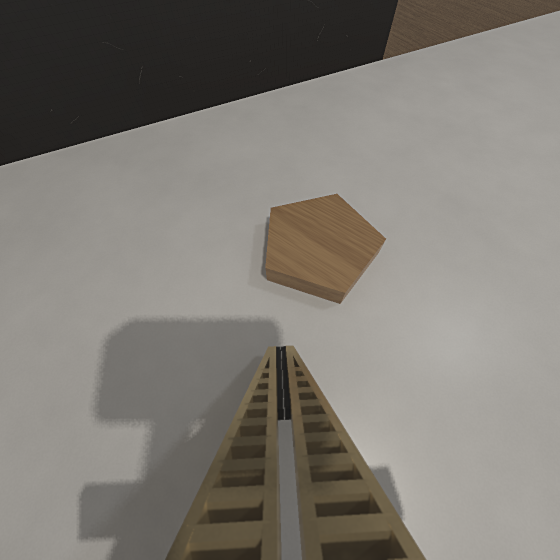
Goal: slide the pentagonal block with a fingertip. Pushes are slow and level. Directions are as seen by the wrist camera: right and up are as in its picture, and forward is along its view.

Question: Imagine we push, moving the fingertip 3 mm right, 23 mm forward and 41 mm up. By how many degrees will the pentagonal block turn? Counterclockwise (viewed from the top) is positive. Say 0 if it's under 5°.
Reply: -10
